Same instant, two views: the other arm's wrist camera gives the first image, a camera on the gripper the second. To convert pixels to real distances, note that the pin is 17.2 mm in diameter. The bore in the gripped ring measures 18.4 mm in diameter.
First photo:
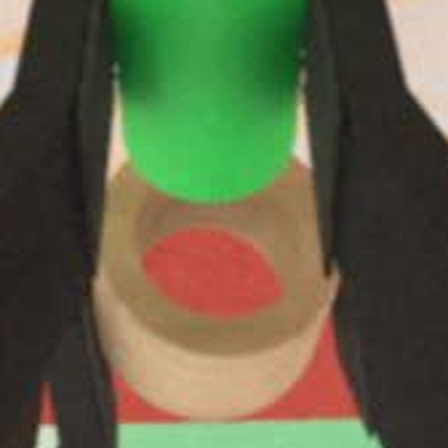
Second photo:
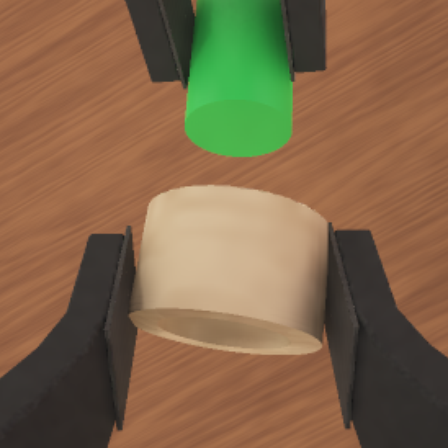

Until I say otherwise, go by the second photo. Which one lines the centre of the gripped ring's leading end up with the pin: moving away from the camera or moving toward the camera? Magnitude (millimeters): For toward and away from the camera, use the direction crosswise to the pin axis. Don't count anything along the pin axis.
1.7 mm away

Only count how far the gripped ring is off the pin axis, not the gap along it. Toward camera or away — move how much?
1.7 mm away from the camera.

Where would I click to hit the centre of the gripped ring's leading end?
[238, 220]

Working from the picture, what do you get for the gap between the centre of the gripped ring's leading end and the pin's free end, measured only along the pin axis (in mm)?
16.6

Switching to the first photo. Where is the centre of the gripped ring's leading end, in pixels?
[219, 232]

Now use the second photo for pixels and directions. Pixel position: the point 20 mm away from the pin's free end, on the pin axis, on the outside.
[231, 246]

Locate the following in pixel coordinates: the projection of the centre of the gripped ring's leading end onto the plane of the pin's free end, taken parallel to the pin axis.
[242, 124]

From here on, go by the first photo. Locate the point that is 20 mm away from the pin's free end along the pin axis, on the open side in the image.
[210, 237]

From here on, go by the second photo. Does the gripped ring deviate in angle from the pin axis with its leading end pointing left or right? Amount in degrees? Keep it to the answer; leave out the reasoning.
4° right

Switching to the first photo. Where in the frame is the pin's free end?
[209, 125]

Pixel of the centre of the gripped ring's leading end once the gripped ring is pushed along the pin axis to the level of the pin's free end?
[219, 138]

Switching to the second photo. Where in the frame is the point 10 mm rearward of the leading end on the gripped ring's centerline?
[229, 288]

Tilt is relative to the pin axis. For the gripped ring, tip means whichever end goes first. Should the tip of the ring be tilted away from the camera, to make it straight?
Yes

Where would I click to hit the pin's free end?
[238, 130]

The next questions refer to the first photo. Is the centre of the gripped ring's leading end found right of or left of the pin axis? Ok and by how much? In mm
1.0 mm right
